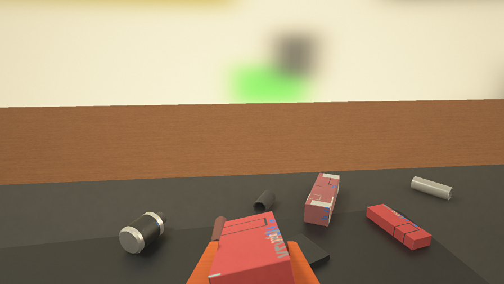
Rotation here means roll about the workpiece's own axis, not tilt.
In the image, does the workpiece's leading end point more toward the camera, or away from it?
away
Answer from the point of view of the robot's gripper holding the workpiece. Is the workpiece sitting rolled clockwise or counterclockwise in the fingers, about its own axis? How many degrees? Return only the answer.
13° counterclockwise
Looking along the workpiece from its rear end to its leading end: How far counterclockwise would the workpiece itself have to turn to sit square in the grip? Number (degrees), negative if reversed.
-13
